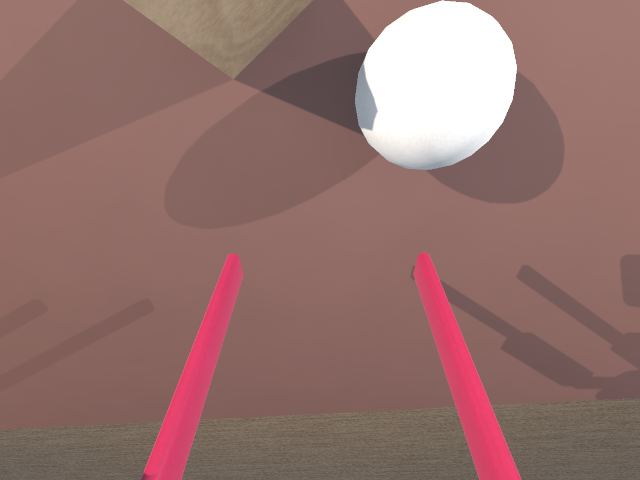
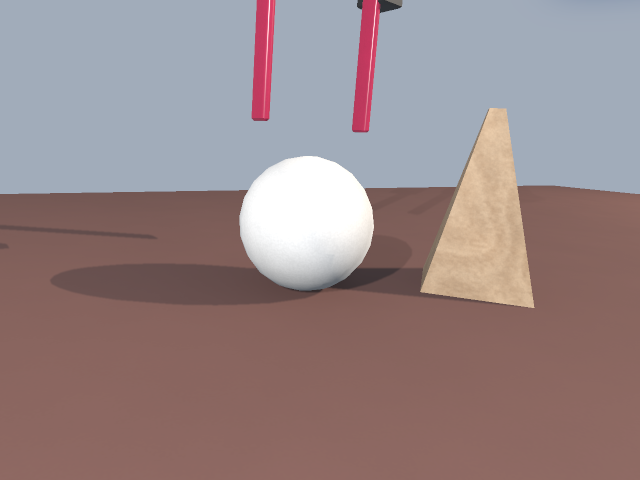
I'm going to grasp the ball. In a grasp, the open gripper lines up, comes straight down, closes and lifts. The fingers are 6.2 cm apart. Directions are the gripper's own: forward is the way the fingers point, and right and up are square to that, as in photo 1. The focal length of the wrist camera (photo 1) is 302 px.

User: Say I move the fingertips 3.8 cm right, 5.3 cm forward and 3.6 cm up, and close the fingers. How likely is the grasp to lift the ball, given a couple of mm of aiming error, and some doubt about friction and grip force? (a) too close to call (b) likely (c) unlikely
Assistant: b
